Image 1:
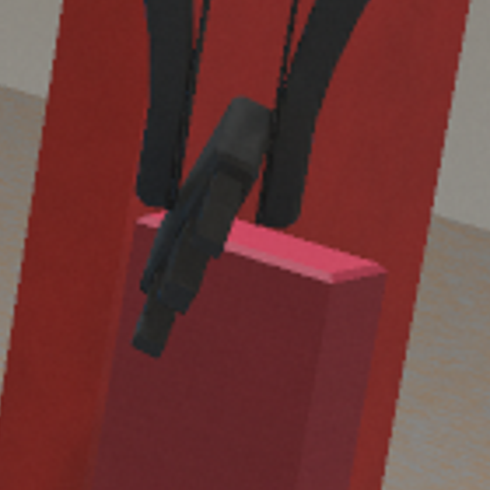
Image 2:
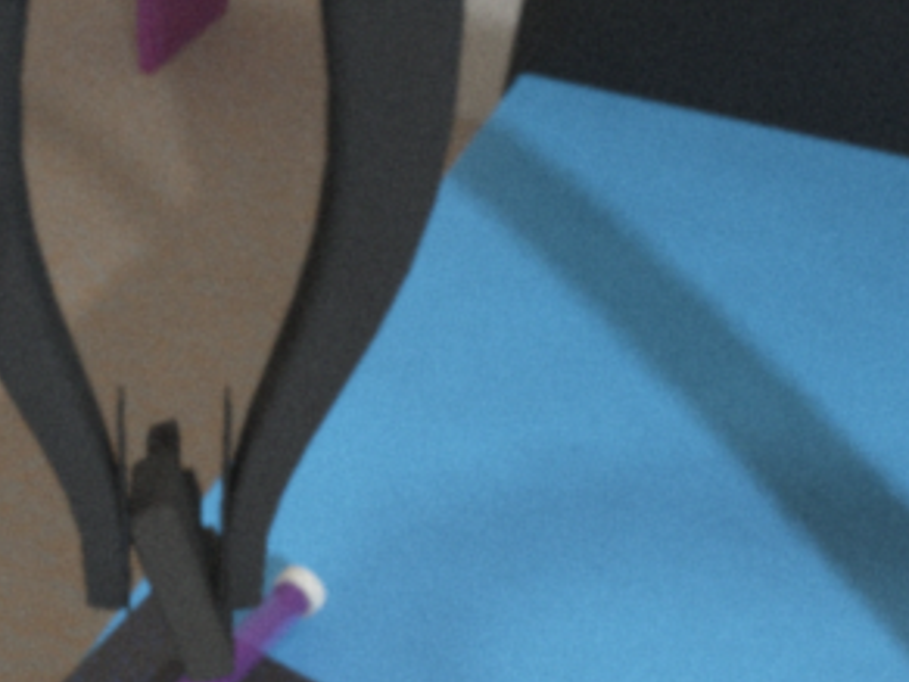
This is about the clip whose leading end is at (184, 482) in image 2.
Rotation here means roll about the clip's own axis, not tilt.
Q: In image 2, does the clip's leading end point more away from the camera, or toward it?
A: away

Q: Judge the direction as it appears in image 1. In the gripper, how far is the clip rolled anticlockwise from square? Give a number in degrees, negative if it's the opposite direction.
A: -19
